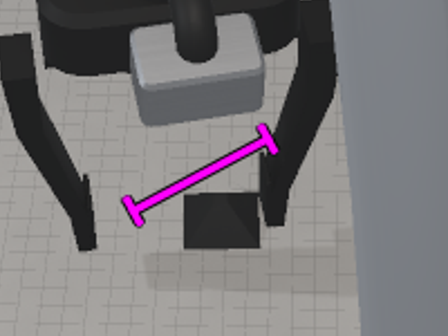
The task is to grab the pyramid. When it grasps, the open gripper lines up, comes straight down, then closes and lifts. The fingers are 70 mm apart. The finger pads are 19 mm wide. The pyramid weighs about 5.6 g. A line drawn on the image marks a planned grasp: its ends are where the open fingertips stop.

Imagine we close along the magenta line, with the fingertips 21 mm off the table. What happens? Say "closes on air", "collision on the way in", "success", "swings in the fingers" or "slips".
closes on air
